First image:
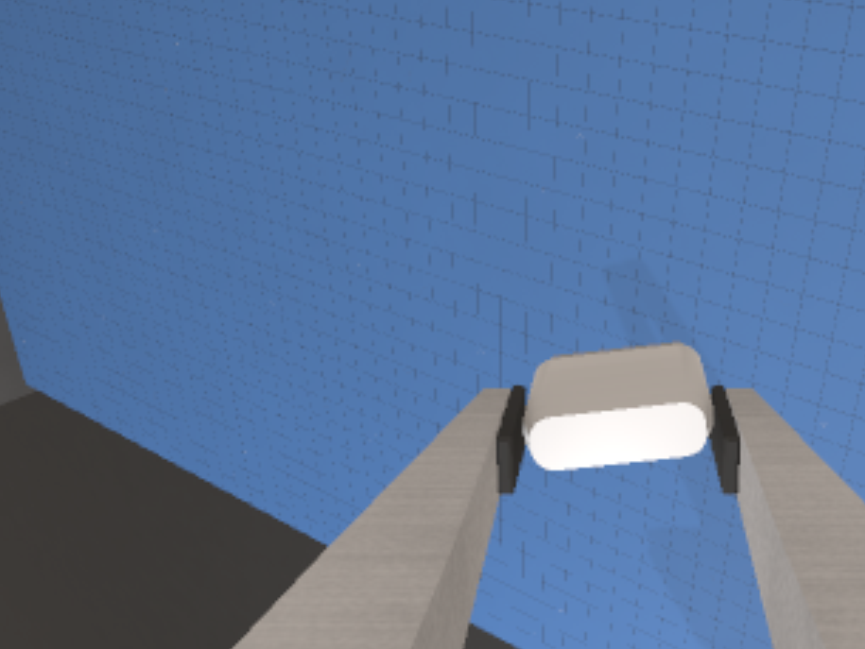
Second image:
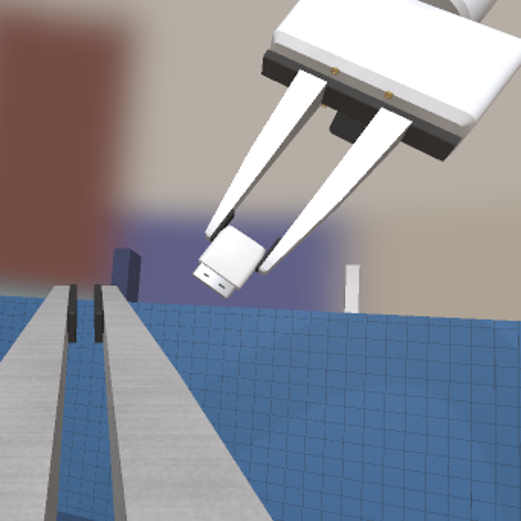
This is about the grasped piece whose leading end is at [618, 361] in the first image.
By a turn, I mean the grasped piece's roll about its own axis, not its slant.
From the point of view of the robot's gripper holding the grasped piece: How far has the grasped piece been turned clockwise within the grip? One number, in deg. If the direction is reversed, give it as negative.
-7
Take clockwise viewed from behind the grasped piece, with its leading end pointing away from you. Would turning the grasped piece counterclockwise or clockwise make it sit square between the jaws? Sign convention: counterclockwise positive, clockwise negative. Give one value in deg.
-7
